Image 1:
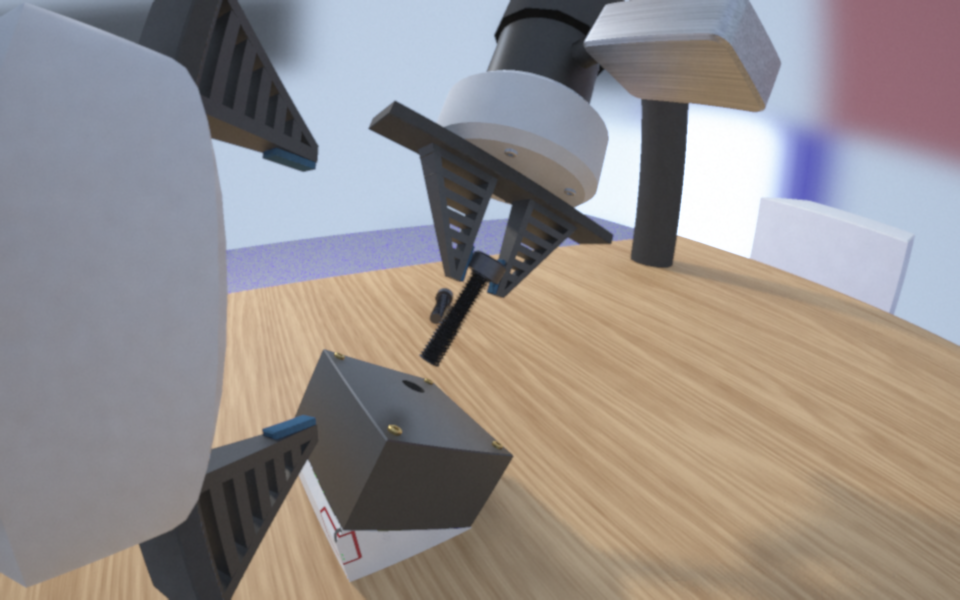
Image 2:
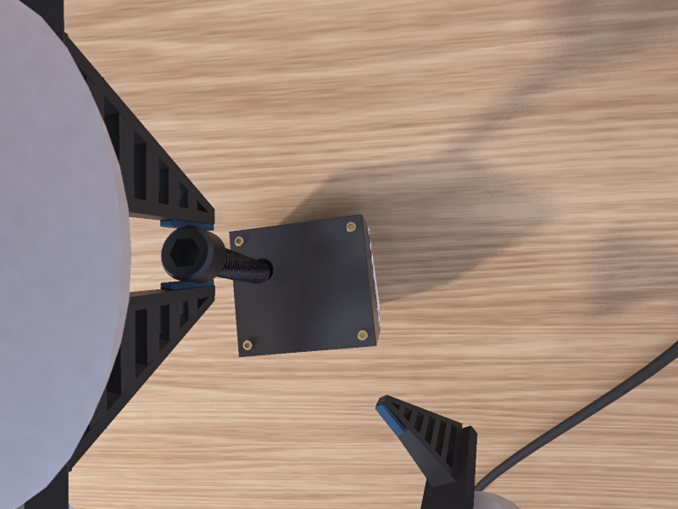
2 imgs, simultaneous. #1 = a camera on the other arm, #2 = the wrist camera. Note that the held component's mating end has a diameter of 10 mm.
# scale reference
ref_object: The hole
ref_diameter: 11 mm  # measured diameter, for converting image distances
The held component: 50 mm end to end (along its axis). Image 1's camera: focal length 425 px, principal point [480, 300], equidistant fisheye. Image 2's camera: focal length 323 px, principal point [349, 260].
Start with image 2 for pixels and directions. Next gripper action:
Swing the held component's rear end 5° down in the image, pivoting on its tip. Move the held component 1.4 mm up in the image and 4.6 mm away from the camera. Then slide it straight in.
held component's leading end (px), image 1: [428, 361]
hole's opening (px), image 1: [413, 386]
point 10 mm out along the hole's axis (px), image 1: [423, 366]
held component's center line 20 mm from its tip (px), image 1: [453, 320]
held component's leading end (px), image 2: [258, 272]
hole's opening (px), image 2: [262, 269]
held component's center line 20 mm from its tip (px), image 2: [236, 266]
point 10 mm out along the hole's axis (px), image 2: [253, 269]
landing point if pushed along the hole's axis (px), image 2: [271, 273]
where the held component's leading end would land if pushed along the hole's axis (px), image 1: [414, 390]

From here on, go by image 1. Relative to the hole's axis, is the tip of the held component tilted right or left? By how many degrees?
4° left

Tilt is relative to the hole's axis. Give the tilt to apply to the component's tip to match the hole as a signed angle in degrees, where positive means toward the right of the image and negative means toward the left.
+4°
